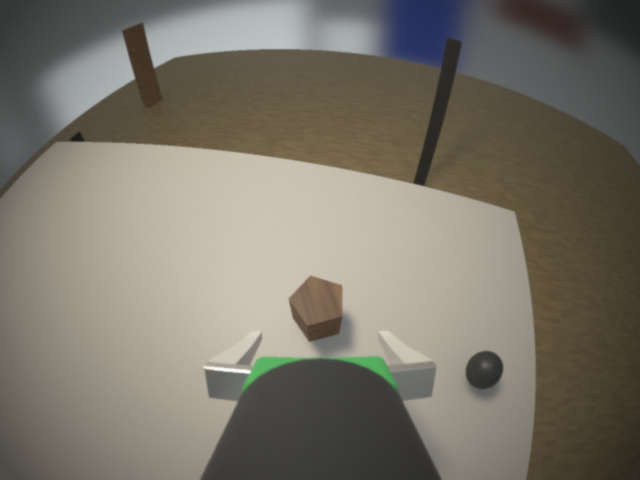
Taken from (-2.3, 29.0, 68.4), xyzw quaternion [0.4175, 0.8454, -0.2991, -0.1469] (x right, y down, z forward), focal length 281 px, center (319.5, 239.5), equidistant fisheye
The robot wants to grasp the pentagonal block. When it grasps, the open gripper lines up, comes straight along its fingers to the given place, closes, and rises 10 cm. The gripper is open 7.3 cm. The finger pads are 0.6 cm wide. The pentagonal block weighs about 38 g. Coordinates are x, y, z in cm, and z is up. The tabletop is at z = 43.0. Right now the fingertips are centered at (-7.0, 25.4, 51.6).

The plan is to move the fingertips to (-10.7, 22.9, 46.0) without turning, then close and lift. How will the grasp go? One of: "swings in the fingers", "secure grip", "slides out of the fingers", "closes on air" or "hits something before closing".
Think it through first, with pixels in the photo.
Open fingertips: (281, 309) and (364, 308)
Their height above the table: 3.0 cm
Way in: clear.
The fingers overlap it by 1.9 cm from their tips.
Width at the pads: 4.1 cm
Once gripped, the pads press on it about 20° from head-on.
Weight: about 38 g
Center of mass: (318, 310)
The pads can hold that.
Answer: secure grip
